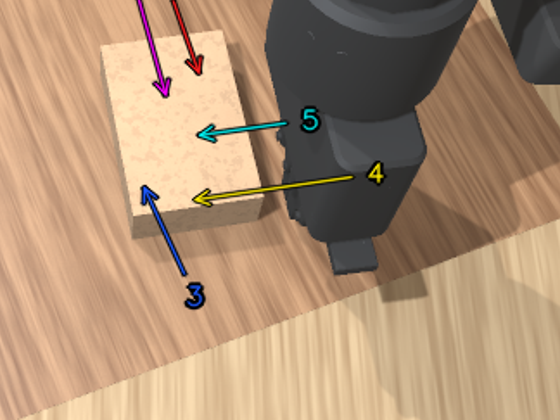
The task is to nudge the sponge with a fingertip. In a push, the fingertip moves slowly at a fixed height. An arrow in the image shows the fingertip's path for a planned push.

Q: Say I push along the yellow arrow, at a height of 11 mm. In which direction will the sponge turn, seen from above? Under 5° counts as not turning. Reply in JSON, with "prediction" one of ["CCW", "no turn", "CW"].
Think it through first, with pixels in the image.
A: The push goes from (352, 177) to (195, 199).
In the image, it goes mostly left.
The center of mass is at (177, 132).
The push's line passes below the center of mass.
Pushing left, below the center of mass, turns it clockwise.
Answer: {"prediction": "CW"}
